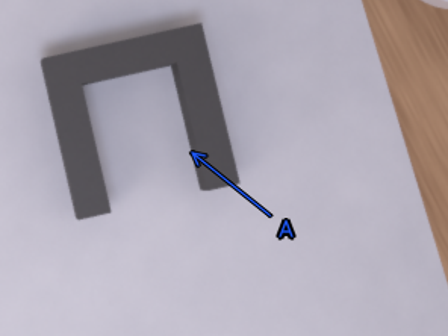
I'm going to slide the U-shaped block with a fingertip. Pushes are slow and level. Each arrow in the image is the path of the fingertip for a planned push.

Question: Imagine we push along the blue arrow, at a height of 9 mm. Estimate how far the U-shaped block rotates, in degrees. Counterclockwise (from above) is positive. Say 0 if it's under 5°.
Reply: 0
